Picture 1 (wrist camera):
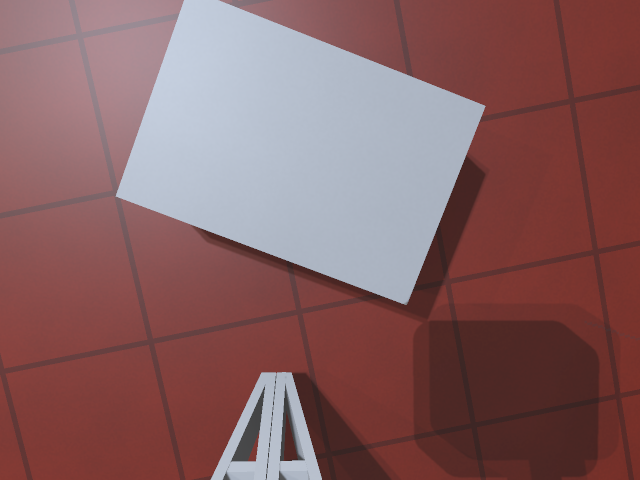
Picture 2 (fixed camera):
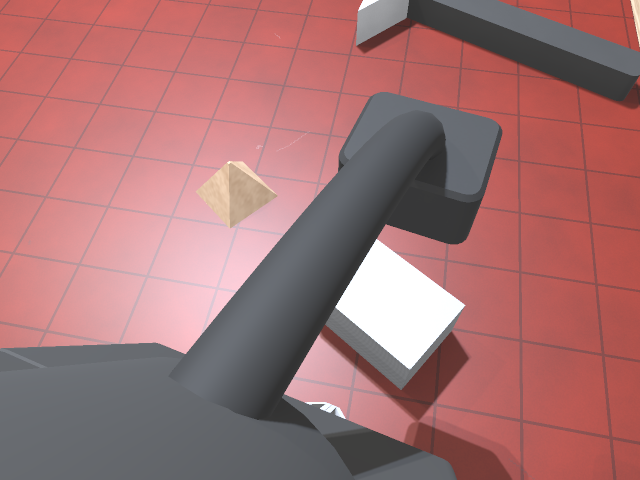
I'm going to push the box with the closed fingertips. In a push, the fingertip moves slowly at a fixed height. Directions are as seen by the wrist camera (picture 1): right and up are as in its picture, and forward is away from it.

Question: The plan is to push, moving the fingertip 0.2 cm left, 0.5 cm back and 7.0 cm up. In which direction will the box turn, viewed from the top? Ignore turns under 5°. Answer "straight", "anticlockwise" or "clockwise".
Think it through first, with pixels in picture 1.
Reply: The push goes from (277, 385) to (266, 125).
In picture 1, it goes mostly up.
The center of mass is at (302, 159).
The push's line passes left of the center of mass.
Pushing up, left of the center of mass, turns it clockwise.
Answer: clockwise
